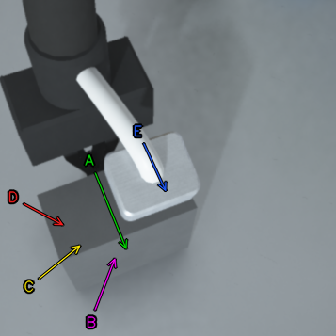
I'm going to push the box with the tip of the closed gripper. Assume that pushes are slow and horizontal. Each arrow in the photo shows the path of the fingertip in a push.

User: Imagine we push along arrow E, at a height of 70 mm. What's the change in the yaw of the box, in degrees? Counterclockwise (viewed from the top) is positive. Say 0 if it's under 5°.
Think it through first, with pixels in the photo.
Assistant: The push goes from (143, 143) to (165, 190).
In the photo, it goes mostly down.
The center of mass is at (119, 223). Projected to the push's height, it's at (118, 213).
The push's line passes right of the center of mass.
Pushing down, right of the center of mass, turns it clockwise.
Answer: -24
